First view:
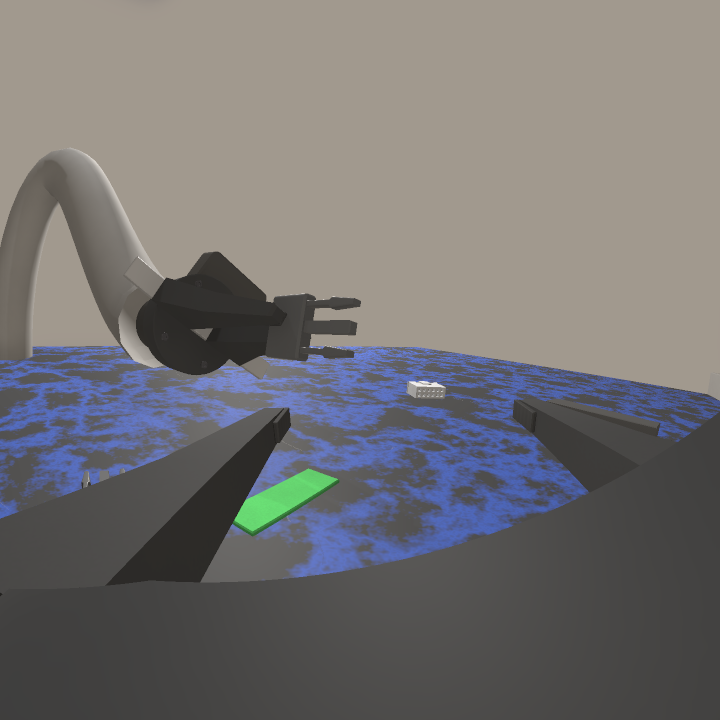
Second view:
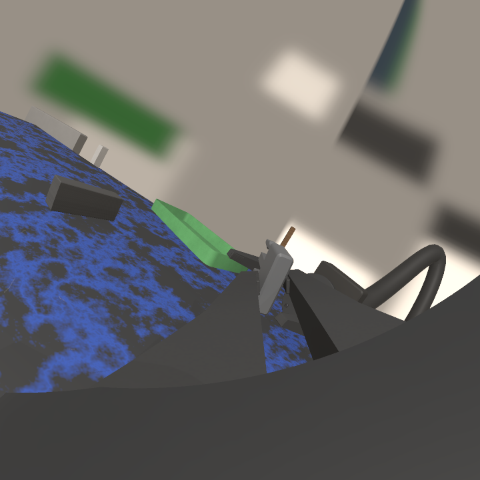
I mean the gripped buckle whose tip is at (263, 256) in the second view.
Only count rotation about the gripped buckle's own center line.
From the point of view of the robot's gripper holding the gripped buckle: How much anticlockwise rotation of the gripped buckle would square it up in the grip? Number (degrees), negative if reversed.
23.7

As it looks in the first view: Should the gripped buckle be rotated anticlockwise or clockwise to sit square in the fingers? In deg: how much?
Clockwise, 23.7 degrees
